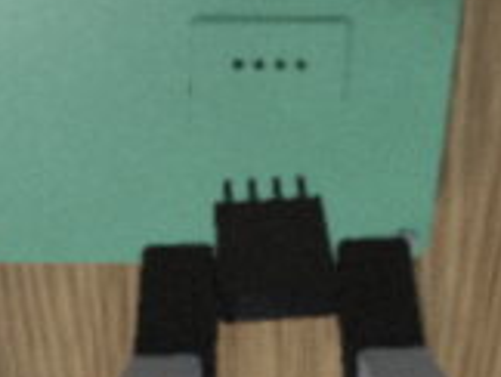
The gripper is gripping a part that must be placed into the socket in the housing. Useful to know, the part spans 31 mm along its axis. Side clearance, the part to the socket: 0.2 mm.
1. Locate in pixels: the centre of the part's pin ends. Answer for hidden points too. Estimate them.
x=263, y=181
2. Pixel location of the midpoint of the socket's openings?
x=269, y=64
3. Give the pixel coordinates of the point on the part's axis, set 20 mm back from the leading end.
x=273, y=257
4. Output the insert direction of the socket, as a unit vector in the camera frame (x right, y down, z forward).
[-0.04, -0.65, 0.76]
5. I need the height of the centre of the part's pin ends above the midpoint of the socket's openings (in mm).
38
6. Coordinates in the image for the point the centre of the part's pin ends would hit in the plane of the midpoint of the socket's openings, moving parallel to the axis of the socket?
x=254, y=55
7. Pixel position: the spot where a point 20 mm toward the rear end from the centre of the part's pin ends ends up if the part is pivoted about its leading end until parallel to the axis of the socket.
x=269, y=264
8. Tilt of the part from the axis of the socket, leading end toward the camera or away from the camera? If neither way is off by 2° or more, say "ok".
away
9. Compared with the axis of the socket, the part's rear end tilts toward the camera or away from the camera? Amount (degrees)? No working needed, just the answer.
3° toward
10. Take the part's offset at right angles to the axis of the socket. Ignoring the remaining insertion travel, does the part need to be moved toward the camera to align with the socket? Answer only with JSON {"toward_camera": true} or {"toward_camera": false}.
{"toward_camera": false}
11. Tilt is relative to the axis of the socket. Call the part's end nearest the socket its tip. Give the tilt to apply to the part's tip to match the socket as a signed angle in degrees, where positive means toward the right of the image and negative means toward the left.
+2°
